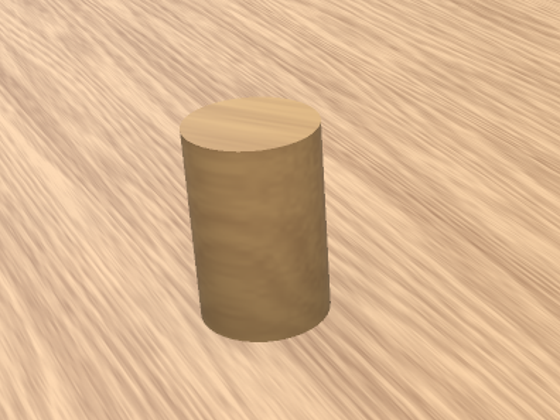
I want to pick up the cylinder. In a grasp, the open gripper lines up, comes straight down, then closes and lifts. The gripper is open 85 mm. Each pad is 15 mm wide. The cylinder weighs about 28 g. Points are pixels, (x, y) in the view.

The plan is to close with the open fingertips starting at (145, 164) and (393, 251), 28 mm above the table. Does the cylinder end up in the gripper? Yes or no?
Yes
